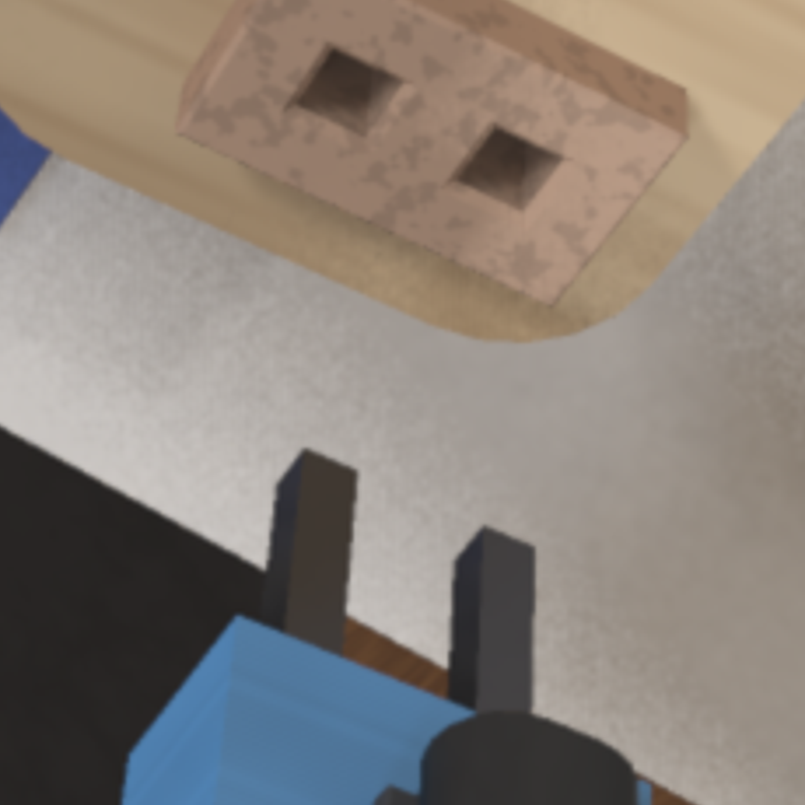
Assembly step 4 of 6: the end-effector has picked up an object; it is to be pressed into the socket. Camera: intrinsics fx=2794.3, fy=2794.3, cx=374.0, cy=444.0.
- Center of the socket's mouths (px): [429, 138]
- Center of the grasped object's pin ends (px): [406, 516]
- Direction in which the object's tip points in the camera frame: [0.06, -0.69, 0.73]
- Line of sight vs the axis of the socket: 37.1°
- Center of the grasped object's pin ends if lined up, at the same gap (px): [409, 442]
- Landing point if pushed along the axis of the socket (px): [427, 210]

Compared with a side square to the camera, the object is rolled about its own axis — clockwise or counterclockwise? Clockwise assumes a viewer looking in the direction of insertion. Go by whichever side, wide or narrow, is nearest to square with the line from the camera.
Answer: Clockwise

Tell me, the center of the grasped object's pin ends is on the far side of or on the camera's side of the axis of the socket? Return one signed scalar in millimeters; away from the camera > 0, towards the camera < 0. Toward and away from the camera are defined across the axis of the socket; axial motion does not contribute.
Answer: 6.0

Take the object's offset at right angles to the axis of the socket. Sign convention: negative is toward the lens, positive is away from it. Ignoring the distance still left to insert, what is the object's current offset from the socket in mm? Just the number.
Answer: 6.0
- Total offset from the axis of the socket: 6.0 mm
